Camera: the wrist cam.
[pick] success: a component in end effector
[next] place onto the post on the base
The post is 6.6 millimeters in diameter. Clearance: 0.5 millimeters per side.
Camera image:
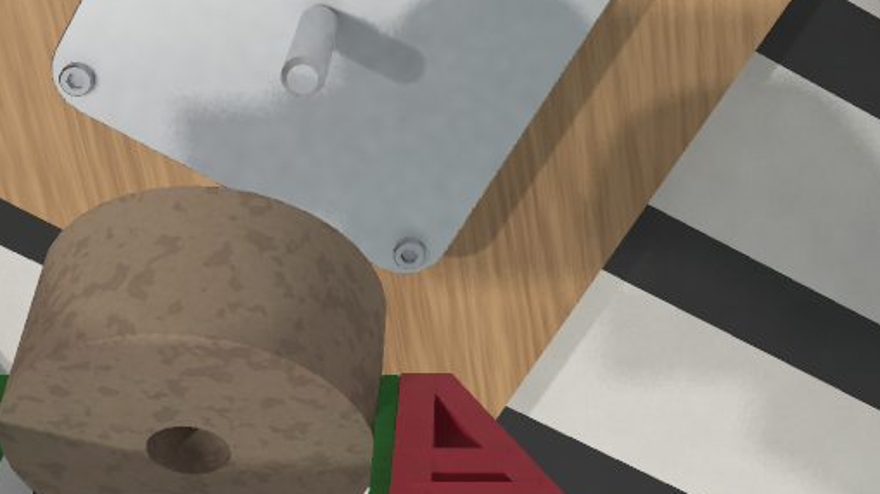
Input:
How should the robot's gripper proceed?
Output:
Tilt the component's back end 6° left and 21° towards the camera, pivoting on its leading end. Shift the component 0.0017 m right and 0.0026 m away from the camera. Then guide it straight on.
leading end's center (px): (215, 301)
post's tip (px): (302, 79)
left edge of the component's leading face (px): (43, 266)
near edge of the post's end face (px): (306, 65)
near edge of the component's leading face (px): (258, 191)
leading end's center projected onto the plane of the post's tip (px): (296, 59)
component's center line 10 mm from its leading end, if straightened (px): (197, 356)
